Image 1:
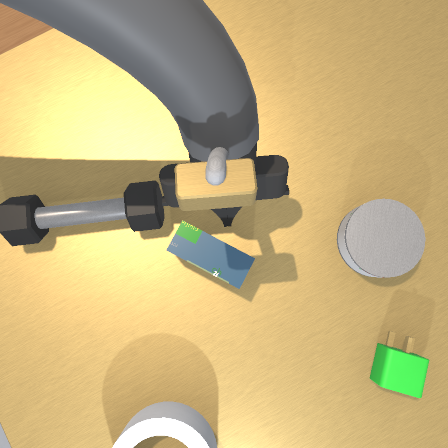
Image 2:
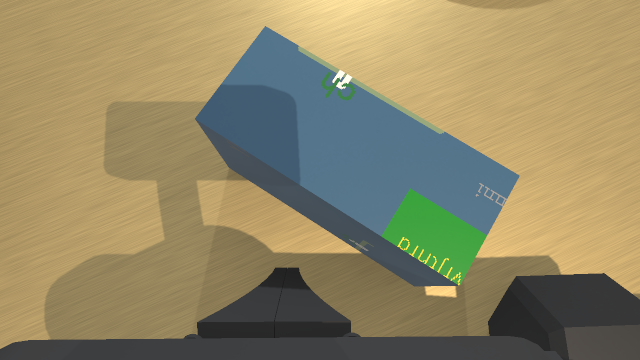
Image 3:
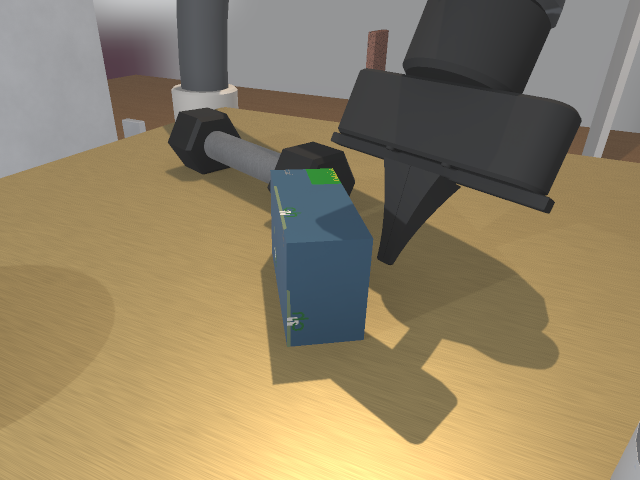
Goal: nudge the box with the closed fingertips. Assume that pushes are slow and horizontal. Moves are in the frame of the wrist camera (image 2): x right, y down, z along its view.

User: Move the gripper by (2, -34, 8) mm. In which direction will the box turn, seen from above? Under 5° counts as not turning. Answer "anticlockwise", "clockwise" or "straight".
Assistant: clockwise

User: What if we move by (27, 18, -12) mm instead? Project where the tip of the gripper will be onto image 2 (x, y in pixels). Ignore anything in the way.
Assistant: (369, 338)

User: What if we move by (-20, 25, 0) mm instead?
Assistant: (229, 345)

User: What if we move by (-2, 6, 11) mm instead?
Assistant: (283, 282)
